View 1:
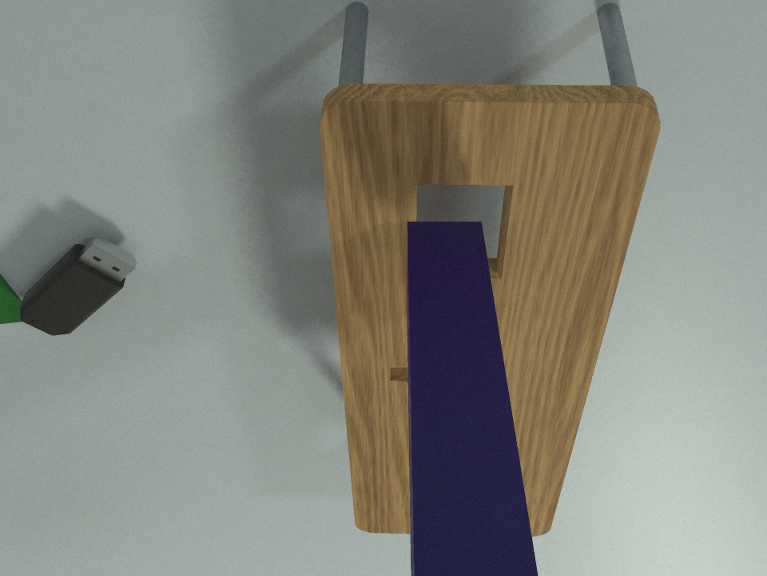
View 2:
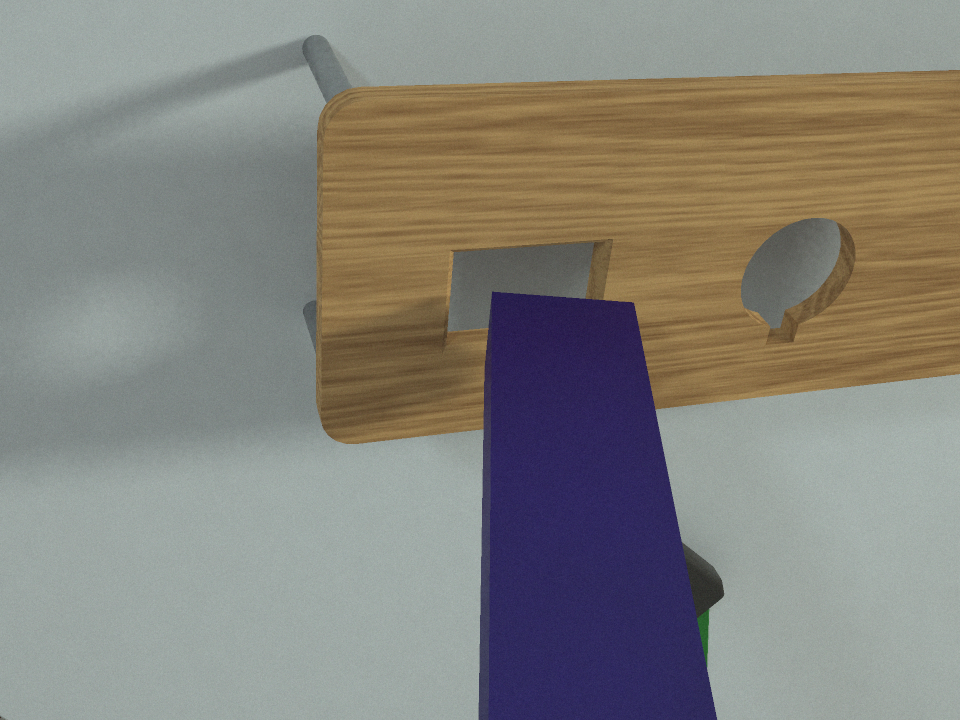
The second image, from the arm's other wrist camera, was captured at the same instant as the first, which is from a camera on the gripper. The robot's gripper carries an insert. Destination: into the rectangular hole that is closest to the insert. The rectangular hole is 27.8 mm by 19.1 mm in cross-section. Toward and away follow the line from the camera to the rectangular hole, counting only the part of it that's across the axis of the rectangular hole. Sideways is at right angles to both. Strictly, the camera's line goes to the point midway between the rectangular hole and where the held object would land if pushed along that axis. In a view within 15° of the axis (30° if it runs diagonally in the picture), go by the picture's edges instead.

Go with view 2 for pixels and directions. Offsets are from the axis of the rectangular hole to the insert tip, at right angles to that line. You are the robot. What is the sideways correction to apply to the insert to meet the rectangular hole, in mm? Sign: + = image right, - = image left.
-1.0 mm

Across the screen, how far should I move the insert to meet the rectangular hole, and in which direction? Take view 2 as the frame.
1.0 mm to the left

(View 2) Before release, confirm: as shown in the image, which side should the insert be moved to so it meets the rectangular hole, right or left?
Left

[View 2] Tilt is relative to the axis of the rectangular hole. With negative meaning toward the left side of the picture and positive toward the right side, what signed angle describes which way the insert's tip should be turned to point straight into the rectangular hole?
-14°

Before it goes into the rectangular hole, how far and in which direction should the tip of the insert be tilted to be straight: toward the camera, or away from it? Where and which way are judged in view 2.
11° toward the camera

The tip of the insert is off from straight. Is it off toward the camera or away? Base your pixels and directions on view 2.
away

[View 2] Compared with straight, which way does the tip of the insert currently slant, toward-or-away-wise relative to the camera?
Away from the camera

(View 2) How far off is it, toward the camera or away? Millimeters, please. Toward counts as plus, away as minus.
-4.9 mm

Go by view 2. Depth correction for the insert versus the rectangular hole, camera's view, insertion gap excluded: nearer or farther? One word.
nearer

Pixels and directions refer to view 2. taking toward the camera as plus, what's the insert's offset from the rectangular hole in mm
-4.9 mm
